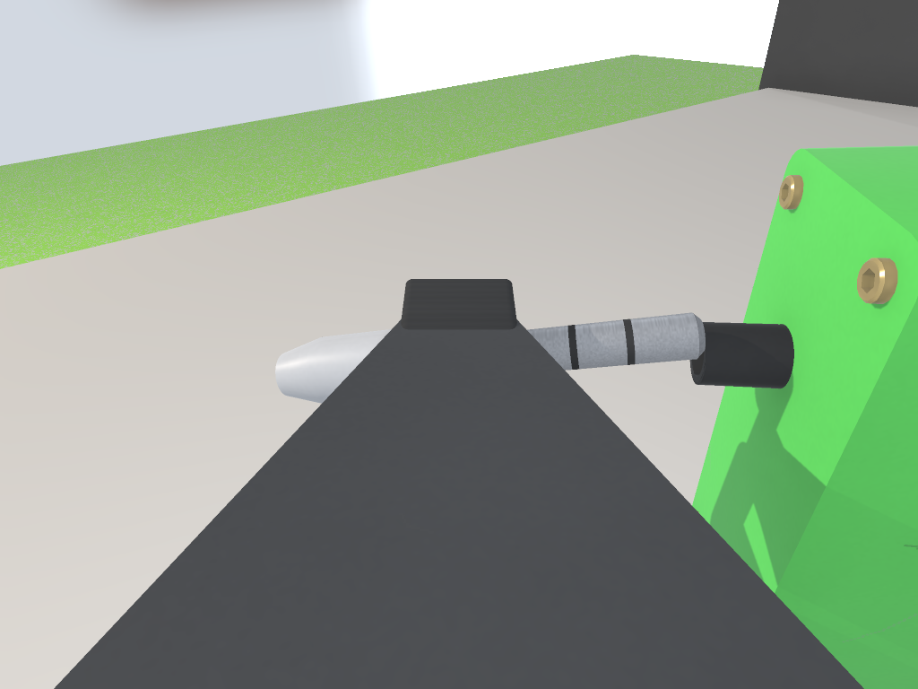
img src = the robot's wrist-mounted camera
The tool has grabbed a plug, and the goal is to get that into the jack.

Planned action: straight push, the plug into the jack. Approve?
Not yet. Tilt the plug's rear end 8° up in the image and 4° towards the camera, pivoting on its tip. Move the plug 3 mm down in the image and 7 mm away from the camera. Then slide it straight in.
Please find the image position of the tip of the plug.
(701, 335)
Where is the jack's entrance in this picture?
(697, 353)
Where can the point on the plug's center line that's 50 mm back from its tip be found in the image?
(360, 367)
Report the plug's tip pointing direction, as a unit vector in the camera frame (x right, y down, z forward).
[0.97, -0.10, -0.23]
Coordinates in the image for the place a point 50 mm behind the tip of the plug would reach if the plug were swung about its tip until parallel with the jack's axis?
(350, 323)
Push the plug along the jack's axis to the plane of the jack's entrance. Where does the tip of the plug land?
(712, 335)
